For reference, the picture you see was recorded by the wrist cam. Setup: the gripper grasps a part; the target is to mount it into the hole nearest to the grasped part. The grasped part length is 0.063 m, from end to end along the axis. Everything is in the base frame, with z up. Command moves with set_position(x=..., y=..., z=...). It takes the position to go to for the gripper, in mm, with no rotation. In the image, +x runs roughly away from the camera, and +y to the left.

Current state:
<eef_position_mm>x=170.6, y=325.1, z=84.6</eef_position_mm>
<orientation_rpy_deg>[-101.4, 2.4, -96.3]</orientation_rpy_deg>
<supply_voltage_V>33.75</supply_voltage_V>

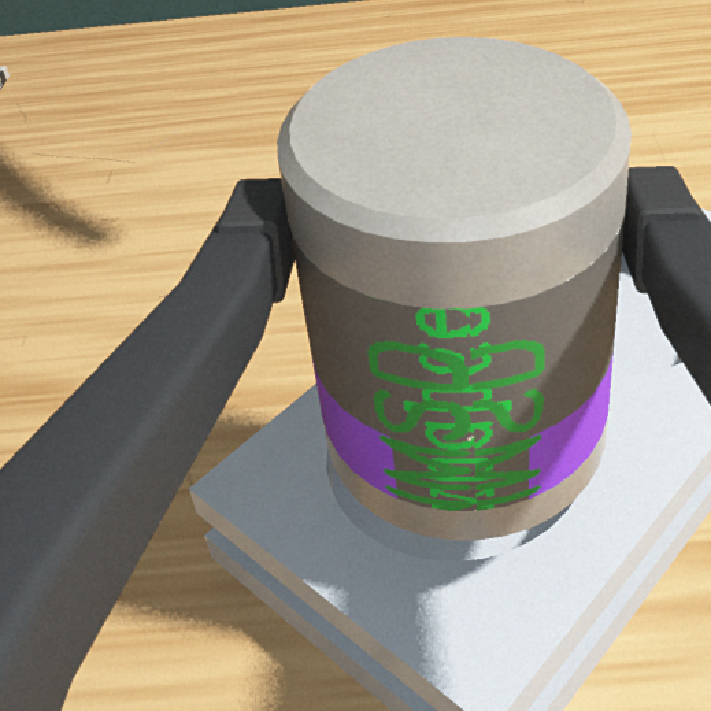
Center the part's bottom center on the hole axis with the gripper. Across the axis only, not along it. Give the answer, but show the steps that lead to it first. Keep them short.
Now at x=170.6, y=325.1, z=84.6
Move by x=11.0, y=1.4, z=0.0
x: 170.6 + 11.0 = 181.6
y: 325.1 + 1.4 = 326.5
z: 84.6 + 0.0 = 84.6
=> set_position(x=181.6, y=326.5, z=84.6)
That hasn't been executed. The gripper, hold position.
set_position(x=170.6, y=325.1, z=84.6)
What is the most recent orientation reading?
[-101.4, 2.4, -96.3]
